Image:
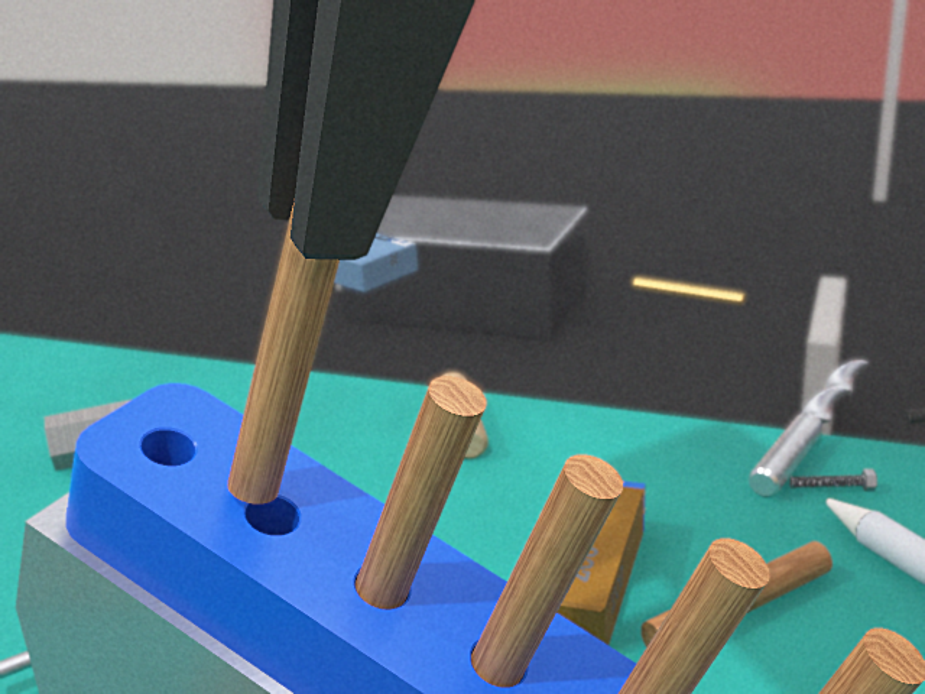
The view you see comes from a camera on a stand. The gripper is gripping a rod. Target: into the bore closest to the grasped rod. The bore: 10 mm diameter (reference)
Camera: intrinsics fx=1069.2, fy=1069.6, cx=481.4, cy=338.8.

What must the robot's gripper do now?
Swing the rod's tail end 7° to the near side, pivoting on its tip. Move the rod 5 mm right and 3 mm to the near side. Then push it straight in.
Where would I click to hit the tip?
(253, 487)
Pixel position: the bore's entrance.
(272, 514)
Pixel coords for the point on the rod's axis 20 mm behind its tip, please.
(275, 398)
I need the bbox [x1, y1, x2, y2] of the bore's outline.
[245, 494, 299, 534]
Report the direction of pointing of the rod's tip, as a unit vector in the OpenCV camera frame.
[-0.29, 0.85, 0.43]
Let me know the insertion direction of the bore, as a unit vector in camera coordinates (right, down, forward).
[-0.31, 0.78, 0.54]
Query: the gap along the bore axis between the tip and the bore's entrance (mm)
2 mm
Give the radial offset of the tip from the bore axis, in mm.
6 mm
